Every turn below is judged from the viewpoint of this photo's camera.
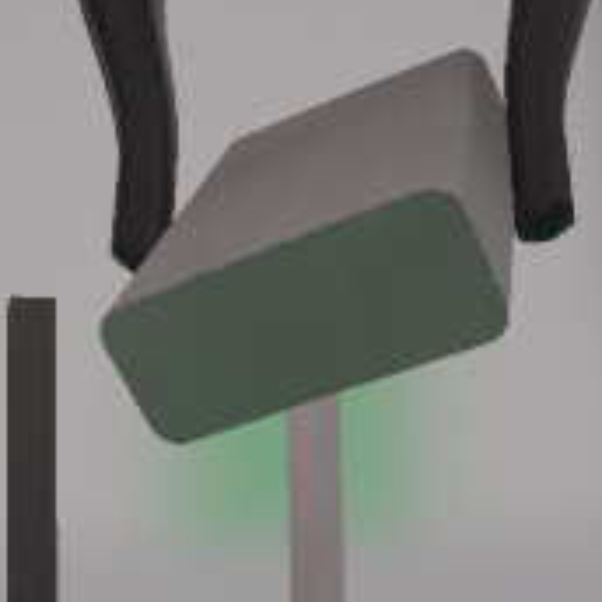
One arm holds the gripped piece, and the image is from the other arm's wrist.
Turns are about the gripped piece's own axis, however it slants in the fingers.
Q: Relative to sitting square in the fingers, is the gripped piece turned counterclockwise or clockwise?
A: counterclockwise
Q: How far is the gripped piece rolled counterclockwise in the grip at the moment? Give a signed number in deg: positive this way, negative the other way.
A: 16
